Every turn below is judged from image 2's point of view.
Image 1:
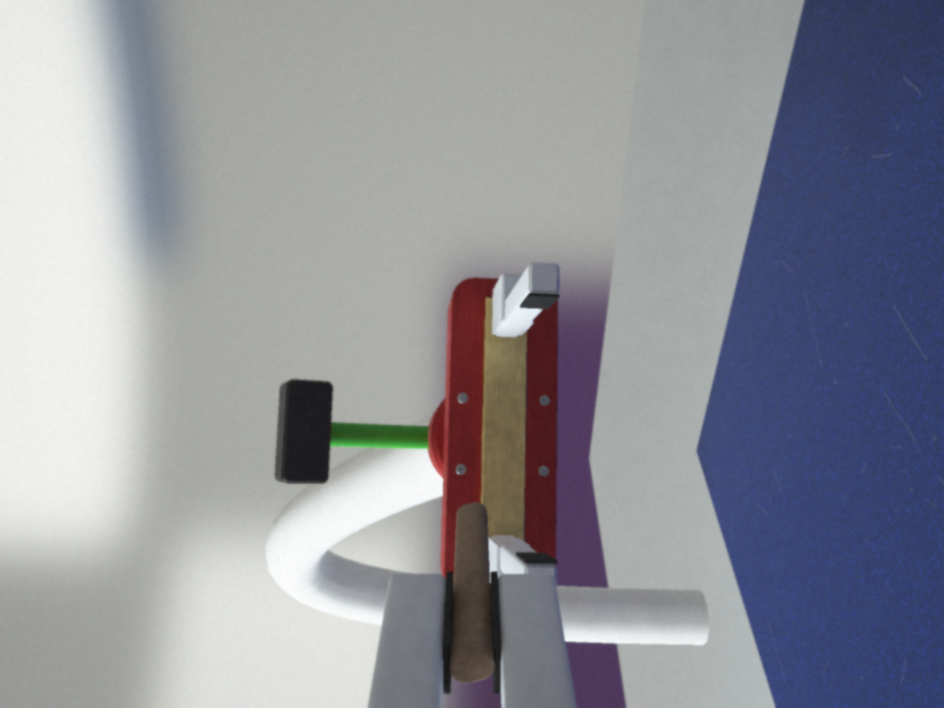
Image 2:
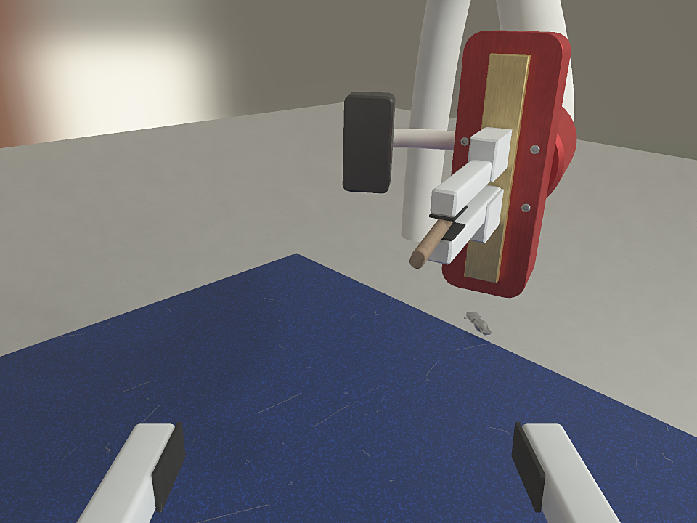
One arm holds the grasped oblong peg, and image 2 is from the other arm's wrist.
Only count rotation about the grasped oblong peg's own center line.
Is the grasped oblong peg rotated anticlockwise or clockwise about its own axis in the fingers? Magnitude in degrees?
16° clockwise
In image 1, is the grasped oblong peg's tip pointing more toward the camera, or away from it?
Away
